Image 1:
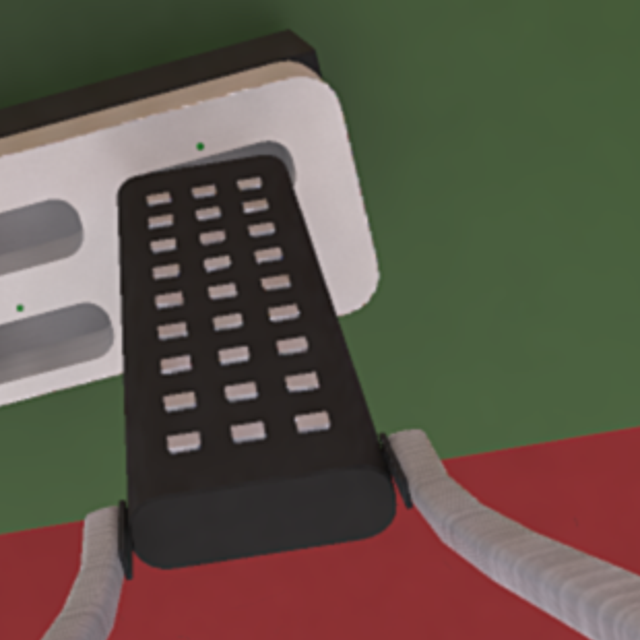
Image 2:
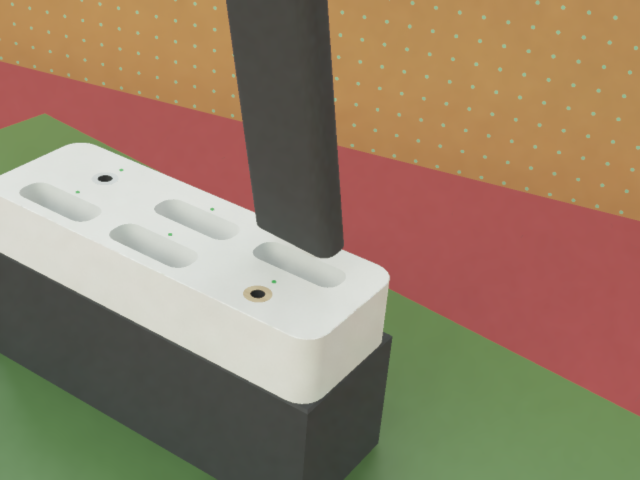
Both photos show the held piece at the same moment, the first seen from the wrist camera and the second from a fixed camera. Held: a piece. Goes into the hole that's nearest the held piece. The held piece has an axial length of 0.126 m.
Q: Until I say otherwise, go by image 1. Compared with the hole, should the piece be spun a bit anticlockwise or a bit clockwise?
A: anticlockwise
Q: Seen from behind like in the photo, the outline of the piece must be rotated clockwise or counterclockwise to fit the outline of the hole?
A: counterclockwise
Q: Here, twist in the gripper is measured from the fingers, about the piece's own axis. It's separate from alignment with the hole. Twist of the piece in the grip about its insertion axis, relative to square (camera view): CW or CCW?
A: CW
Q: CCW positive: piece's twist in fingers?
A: -6°
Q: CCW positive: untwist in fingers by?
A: +6°
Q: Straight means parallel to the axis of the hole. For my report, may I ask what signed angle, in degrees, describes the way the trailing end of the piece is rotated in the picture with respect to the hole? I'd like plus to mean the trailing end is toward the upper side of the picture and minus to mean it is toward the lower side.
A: -11°
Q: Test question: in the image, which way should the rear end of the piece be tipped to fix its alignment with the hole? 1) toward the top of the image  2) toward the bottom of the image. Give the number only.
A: 1
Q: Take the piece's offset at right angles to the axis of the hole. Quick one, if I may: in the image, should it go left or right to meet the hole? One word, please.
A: right
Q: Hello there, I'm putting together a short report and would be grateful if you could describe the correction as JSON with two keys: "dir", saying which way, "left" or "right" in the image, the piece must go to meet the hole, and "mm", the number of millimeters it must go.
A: {"dir": "right", "mm": 3}
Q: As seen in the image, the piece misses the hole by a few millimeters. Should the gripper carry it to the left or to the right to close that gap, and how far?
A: To the right, 3 mm
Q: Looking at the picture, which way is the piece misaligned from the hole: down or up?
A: Up
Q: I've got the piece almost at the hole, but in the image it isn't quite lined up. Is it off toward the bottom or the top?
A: top
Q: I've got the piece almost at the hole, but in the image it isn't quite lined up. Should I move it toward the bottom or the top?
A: bottom
